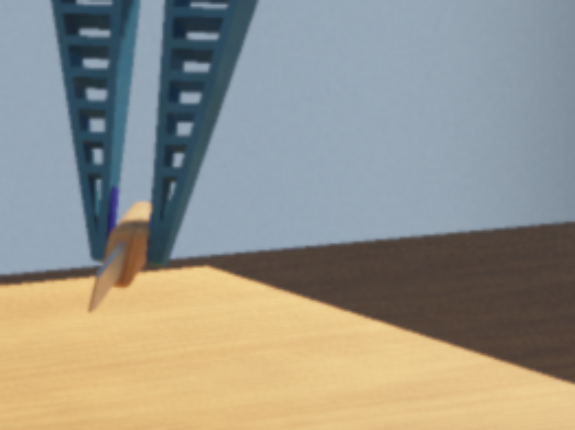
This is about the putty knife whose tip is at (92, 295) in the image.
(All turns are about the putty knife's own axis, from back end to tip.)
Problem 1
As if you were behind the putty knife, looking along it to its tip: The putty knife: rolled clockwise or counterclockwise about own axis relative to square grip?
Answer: Counterclockwise
